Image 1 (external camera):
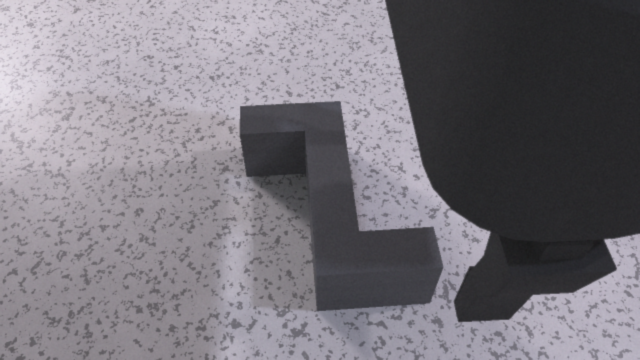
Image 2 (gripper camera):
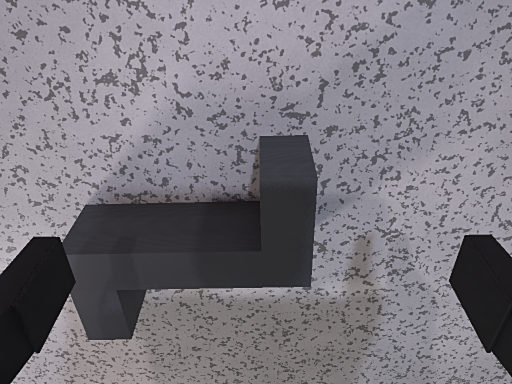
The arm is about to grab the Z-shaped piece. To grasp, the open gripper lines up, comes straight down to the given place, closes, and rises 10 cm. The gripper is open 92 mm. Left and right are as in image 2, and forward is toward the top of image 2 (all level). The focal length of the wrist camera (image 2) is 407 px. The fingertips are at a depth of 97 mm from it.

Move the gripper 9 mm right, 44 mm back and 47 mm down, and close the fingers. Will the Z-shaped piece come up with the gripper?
No

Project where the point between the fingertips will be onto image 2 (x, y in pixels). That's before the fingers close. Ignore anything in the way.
(282, 259)

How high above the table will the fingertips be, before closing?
17 mm

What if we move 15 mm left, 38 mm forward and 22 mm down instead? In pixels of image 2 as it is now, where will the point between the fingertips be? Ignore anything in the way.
(196, 71)

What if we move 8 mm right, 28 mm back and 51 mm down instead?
(280, 222)
